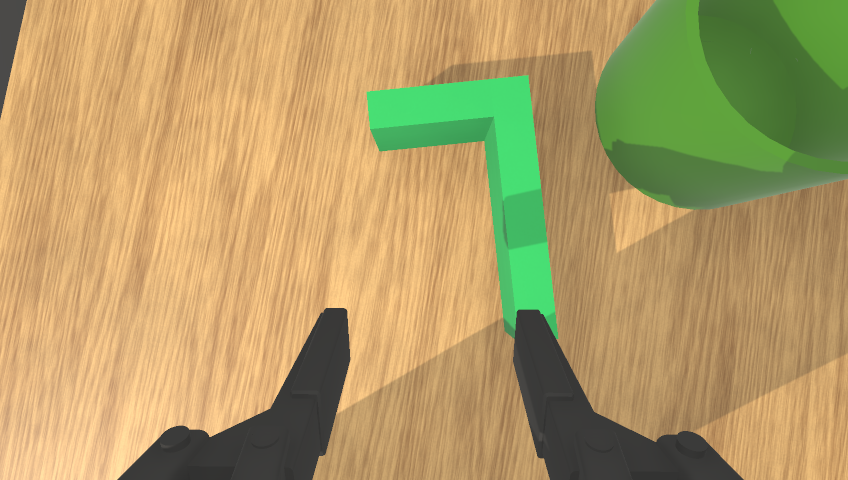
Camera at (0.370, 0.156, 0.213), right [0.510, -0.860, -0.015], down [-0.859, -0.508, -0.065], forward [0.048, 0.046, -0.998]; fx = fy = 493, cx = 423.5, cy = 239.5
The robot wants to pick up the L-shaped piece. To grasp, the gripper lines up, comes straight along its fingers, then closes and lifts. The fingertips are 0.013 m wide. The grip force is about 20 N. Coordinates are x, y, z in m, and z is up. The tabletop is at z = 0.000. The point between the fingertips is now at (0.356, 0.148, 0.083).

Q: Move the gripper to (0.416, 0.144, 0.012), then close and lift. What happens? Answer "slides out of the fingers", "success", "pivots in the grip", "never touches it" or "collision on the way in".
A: success

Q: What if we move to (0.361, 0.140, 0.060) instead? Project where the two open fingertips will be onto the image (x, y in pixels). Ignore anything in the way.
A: (393, 325) and (533, 326)

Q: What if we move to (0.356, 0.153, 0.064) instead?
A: (344, 317) and (487, 318)

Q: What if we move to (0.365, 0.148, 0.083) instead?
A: (366, 305) and (531, 306)

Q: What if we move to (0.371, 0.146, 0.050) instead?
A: (396, 284) and (527, 285)
